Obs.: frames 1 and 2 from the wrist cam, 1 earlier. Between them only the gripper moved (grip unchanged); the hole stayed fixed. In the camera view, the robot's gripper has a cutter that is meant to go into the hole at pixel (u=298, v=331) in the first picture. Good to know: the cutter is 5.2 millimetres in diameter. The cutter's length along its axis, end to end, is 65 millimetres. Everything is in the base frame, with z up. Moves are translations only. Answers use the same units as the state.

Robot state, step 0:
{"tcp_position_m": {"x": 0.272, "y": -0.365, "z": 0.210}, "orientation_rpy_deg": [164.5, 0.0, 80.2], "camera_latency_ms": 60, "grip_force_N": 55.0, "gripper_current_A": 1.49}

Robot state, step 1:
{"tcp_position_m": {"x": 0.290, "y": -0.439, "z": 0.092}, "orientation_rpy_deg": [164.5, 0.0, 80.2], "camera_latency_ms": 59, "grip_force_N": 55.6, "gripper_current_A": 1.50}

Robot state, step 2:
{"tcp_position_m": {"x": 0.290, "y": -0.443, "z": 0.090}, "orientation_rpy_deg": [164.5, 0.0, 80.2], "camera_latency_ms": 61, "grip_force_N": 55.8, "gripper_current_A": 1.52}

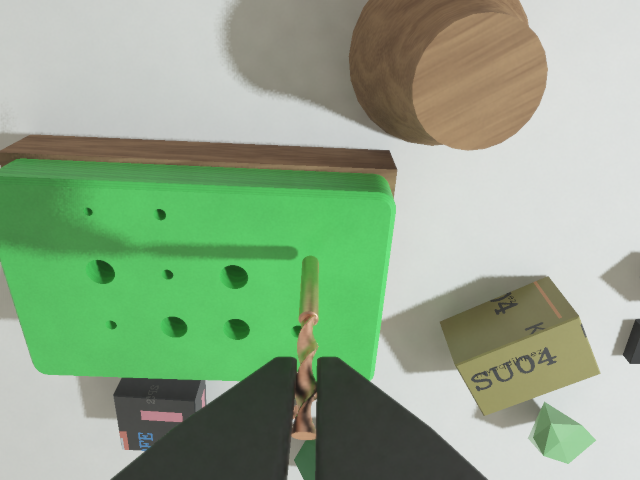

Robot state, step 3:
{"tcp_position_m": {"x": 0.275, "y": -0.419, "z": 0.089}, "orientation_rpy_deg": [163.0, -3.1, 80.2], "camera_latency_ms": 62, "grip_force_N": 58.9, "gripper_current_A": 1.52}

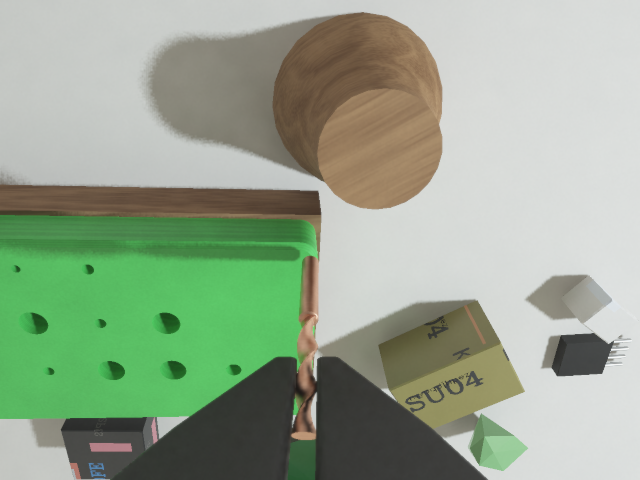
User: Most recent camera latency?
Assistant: 62 ms
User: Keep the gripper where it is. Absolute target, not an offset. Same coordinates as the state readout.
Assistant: {"x": 0.275, "y": -0.419, "z": 0.089}
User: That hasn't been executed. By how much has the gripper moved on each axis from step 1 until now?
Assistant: {"x": -0.015, "y": 0.020, "z": -0.003}
